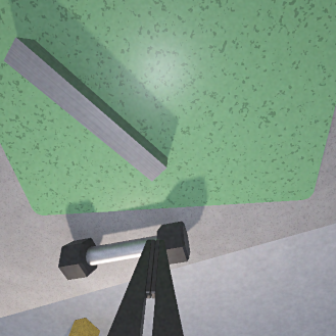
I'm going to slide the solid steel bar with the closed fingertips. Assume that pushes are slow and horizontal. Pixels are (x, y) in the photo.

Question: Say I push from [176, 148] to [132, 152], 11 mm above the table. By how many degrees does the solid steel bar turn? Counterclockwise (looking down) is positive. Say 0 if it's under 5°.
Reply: -18

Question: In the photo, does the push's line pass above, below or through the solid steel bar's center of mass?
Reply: Below it

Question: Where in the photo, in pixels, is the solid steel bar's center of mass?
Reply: [98, 116]

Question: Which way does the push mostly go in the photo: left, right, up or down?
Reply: left
